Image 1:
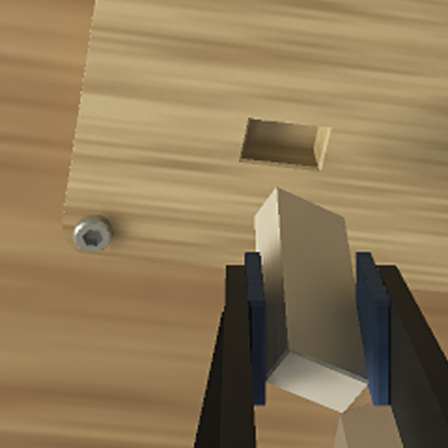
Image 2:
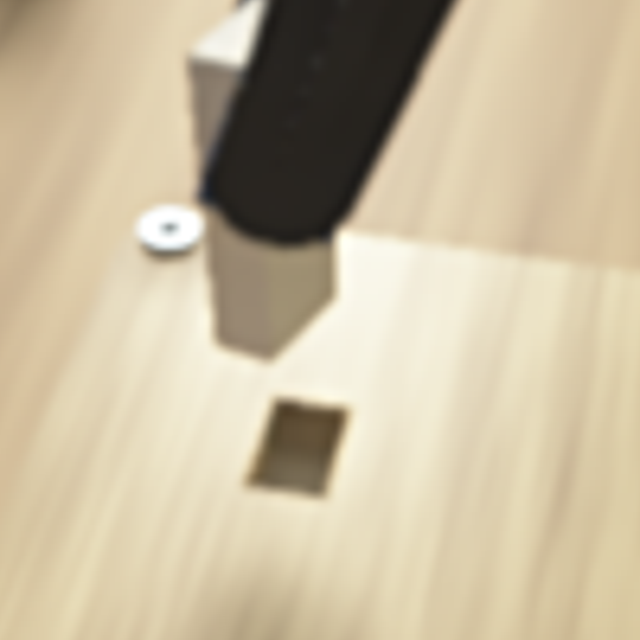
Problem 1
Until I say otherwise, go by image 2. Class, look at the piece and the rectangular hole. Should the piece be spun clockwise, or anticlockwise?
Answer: anticlockwise
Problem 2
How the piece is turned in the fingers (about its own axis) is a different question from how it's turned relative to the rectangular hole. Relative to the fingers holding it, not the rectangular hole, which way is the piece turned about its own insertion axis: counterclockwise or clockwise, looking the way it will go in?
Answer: Clockwise
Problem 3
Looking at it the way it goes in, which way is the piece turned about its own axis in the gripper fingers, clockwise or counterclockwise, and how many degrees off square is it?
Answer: 29° clockwise
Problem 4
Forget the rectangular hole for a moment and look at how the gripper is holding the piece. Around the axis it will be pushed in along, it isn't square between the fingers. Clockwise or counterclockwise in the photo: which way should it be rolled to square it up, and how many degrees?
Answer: counterclockwise, 29 degrees
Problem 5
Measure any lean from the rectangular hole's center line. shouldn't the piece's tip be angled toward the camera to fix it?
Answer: no
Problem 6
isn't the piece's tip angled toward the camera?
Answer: yes
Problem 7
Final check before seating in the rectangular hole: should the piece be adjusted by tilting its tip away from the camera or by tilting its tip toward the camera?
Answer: It should be adjusted by tilting its tip 4° away from the camera.
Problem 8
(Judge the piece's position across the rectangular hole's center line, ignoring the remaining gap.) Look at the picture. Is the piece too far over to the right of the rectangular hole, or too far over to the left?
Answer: left
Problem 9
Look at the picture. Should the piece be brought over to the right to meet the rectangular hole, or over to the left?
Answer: right
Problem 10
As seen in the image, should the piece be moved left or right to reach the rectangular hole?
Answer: Right
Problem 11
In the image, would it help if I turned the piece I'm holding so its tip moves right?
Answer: No
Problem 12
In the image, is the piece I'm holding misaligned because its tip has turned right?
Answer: Yes
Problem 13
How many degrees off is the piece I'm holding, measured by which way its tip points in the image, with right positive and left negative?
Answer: 5°
